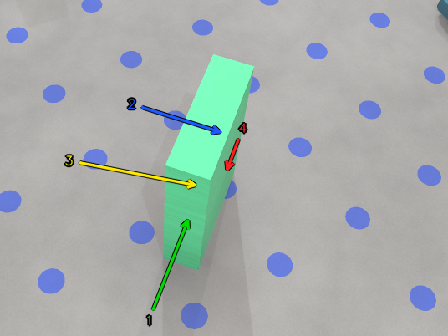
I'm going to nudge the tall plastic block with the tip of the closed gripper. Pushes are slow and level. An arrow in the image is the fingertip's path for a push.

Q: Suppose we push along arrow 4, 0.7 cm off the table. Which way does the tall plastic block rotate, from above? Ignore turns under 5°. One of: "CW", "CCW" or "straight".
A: straight
